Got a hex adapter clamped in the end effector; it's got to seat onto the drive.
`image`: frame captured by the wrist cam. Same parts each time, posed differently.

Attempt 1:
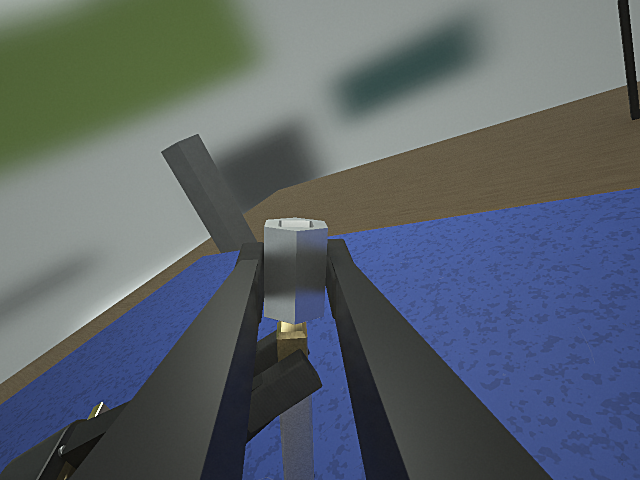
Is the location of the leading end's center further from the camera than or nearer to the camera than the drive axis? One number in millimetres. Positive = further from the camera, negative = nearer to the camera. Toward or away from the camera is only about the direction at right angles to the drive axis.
-2.2

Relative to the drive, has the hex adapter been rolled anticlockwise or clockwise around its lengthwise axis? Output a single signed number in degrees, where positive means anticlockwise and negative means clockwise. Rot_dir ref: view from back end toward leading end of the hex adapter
0
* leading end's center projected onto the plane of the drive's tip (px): [294, 328]

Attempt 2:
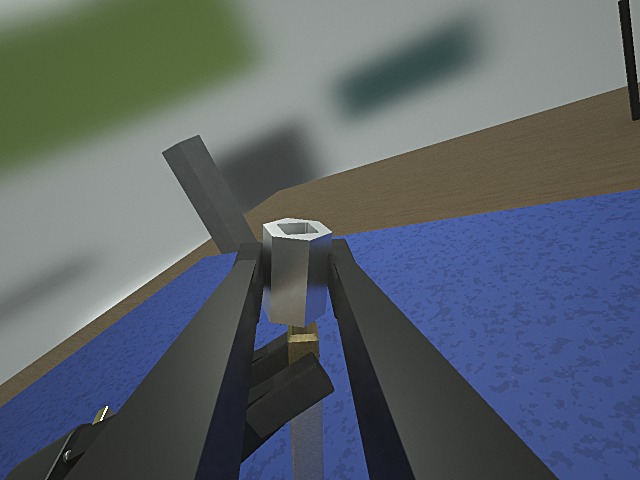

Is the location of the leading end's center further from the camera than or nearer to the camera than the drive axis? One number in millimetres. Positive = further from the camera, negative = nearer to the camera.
3.5

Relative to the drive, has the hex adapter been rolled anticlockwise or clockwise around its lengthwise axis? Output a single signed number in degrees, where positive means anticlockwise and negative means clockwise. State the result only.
17
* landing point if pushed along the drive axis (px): [293, 323]

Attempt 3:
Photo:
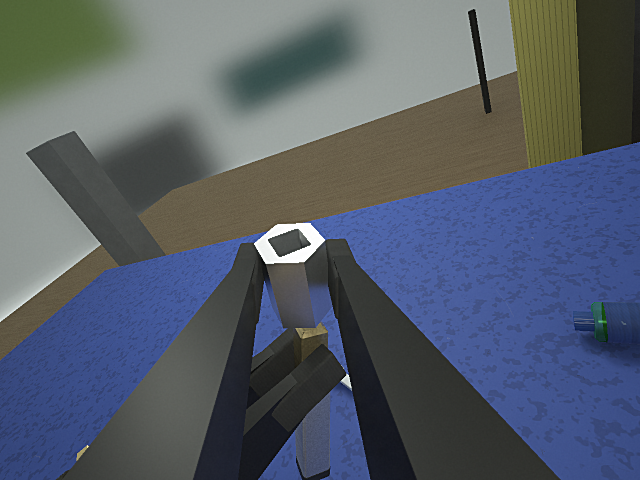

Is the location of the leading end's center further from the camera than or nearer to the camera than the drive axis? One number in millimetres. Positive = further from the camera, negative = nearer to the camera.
-0.1

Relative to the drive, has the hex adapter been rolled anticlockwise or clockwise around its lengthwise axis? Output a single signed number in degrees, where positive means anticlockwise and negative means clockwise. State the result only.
4
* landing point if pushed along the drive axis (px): [302, 323]

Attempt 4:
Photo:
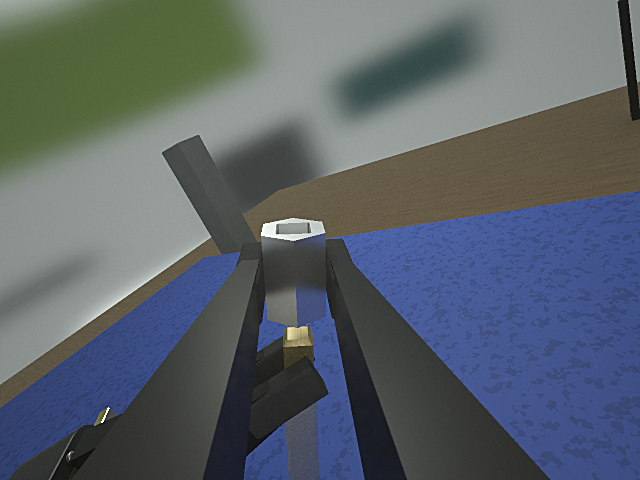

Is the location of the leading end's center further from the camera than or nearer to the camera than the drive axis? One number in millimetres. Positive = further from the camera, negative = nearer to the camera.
0.0

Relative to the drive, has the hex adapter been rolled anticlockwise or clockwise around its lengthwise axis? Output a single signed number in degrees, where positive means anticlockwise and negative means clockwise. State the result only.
0
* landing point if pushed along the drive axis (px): [297, 332]

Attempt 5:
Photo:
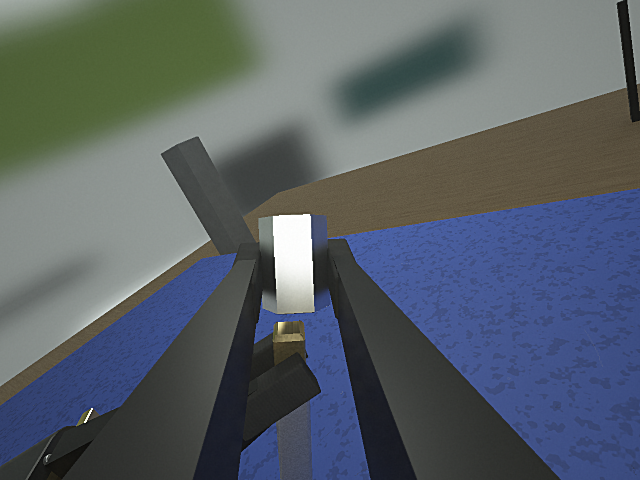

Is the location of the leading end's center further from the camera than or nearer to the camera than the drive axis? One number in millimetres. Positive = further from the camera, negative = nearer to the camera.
0.5

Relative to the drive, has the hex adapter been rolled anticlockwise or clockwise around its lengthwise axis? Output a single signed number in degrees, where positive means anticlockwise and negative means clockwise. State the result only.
28
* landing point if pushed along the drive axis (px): [297, 326]

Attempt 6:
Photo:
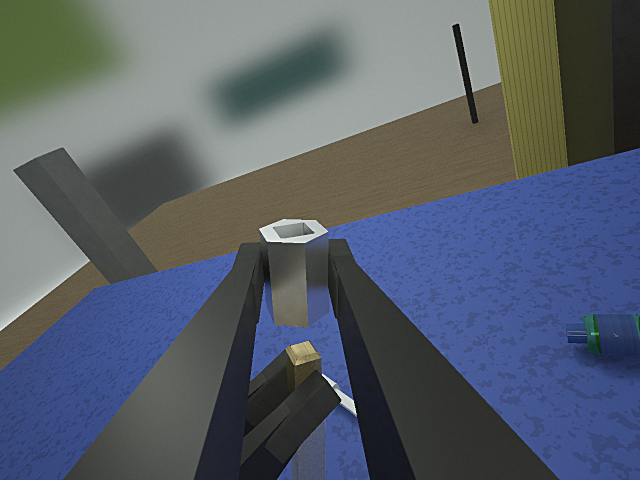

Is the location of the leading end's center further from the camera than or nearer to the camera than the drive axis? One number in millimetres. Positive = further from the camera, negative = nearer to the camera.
0.8

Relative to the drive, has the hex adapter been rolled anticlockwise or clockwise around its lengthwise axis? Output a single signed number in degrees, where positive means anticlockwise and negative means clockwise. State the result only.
-2
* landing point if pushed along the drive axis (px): [299, 348]
